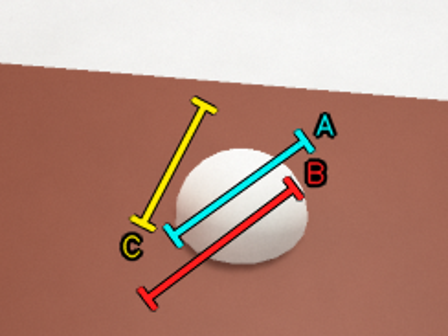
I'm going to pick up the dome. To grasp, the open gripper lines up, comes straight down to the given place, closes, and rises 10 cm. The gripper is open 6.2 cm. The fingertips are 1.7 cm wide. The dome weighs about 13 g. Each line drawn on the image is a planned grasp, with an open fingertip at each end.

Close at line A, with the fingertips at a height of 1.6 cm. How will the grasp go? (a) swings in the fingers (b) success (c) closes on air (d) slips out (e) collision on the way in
d
